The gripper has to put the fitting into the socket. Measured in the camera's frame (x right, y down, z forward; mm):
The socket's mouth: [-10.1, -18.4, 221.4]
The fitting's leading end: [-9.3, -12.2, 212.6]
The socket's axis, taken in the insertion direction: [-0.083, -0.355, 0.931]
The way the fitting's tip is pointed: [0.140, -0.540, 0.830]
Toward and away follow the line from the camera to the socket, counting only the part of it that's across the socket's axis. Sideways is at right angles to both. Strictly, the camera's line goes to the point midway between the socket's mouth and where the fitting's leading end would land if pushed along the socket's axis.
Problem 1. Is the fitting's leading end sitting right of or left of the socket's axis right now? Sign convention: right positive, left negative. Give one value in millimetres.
-0.4

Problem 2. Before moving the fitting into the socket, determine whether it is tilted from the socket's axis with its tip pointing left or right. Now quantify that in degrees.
14 deg right

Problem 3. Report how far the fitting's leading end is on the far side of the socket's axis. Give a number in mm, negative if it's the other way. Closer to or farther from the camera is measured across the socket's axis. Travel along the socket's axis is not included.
2.6

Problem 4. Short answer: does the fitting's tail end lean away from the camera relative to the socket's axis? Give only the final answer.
yes
